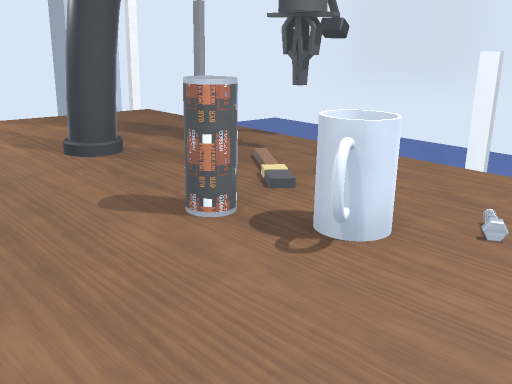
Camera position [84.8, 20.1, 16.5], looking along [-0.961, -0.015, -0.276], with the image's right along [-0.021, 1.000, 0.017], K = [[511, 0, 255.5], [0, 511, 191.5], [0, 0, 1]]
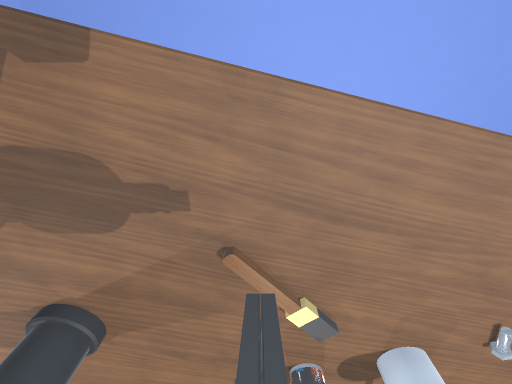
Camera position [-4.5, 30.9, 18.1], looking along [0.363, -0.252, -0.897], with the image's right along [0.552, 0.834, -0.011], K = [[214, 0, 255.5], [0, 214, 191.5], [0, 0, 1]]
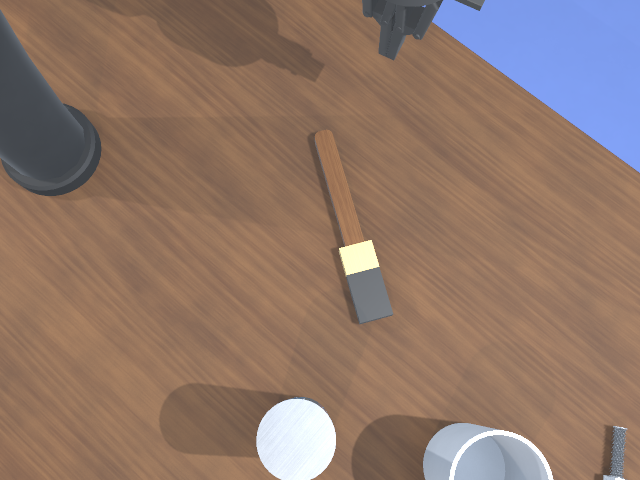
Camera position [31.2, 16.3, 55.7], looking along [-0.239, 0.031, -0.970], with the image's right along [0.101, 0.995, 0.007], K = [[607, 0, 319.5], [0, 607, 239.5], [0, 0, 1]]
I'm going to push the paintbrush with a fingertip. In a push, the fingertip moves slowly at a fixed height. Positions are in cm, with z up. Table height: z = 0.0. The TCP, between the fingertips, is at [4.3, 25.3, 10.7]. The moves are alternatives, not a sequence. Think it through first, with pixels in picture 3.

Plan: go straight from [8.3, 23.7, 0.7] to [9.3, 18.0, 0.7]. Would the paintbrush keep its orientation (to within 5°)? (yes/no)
Center of mass: [351, 234]
Path: [368, 141] to [311, 157]
Looking along the push, its line passes 8.5 cm right of the center of mass.
Pushing on the right turns it counterclockwise.
Answer: no

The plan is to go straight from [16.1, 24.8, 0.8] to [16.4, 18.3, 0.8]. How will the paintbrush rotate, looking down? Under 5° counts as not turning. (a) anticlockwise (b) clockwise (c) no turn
Center of mass: [351, 234]
Path: [389, 216] to [321, 226]
Looking along the push, its line passes 1.1 cm right of the center of mass.
Pushing on the right turns it counterclockwise.
Answer: a

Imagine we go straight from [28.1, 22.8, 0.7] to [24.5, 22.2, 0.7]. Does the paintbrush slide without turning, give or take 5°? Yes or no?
Center of mass: [351, 234]
Path: [384, 347] to [373, 308]
The line of the push goes through the center of mass.
That leaves almost no lever to turn it.
Answer: Yes

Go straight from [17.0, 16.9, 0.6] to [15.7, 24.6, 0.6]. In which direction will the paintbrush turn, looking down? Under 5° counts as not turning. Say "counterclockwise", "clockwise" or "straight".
Center of mass: [351, 234]
Path: [307, 234] to [387, 213]
Looking along the push, its line passes 1.1 cm left of the center of mass.
Pushing on the left turns it clockwise.
Answer: clockwise
